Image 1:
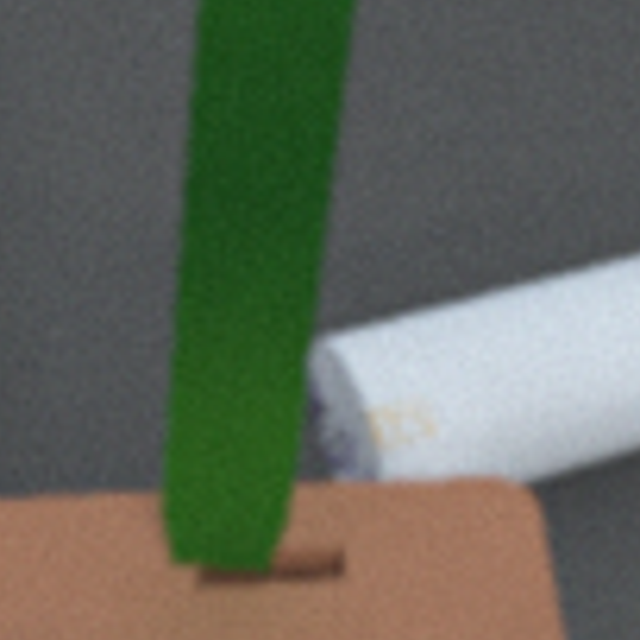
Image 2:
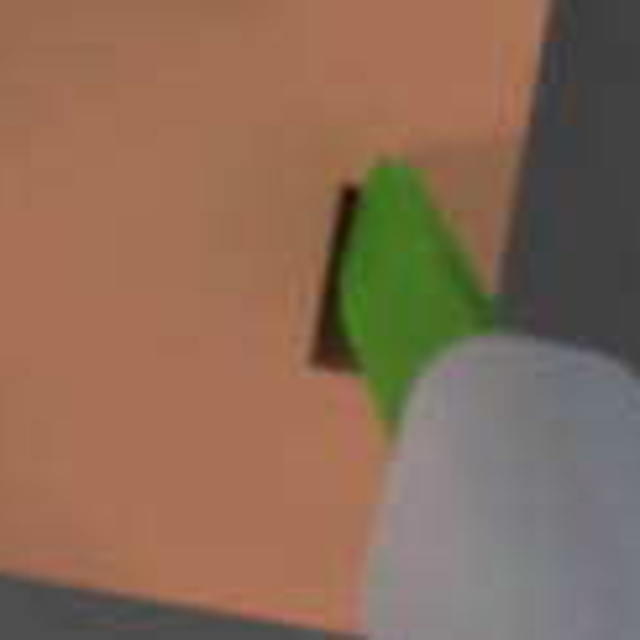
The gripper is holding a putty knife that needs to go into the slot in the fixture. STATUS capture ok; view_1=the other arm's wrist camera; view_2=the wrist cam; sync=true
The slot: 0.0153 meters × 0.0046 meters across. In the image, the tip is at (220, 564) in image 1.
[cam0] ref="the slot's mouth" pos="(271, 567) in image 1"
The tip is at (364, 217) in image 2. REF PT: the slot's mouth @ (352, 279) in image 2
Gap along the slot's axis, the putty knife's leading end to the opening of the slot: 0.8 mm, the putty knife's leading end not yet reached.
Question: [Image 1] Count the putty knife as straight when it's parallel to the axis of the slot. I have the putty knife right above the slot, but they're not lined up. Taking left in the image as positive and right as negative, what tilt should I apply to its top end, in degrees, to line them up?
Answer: 7°
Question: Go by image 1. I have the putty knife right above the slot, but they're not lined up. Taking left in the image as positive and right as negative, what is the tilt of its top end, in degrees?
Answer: -7°
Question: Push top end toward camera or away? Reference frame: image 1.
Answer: toward
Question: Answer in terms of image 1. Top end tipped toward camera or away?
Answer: away
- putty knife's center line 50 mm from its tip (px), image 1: (260, 153)
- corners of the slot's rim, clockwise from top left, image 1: (197, 554), (343, 546), (347, 579), (198, 588)
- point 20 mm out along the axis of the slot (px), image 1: (265, 426)
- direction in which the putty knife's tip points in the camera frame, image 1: [-0.09, 0.73, 0.68]
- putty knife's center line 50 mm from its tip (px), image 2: (450, 395)
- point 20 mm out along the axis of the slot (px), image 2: (374, 314)
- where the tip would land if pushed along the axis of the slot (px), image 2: (363, 215)
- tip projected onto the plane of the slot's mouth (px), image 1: (220, 569)
